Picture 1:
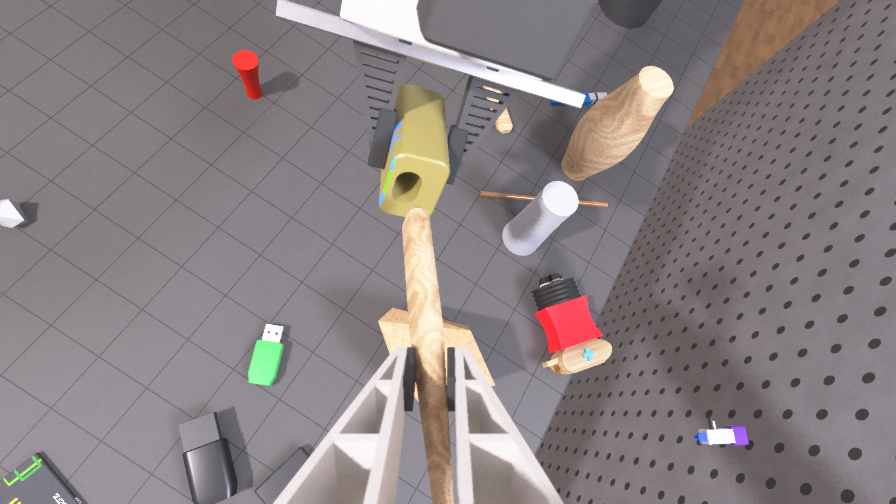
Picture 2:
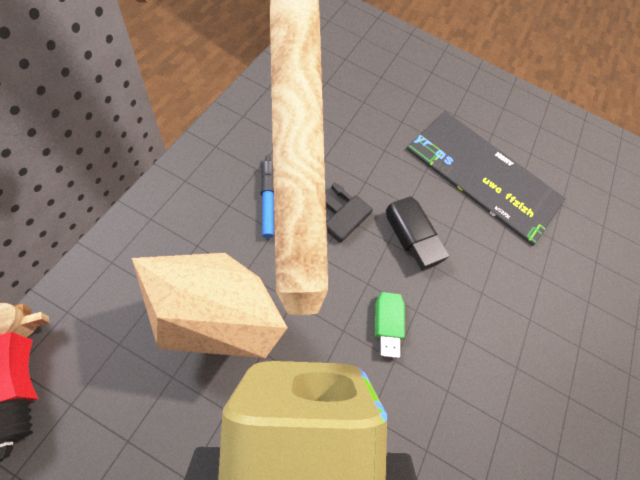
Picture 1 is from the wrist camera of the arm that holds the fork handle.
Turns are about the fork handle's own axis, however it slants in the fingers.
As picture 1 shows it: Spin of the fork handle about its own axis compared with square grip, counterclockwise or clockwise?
Clockwise

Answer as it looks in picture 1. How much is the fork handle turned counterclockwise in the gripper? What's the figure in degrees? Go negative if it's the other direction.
-19.0
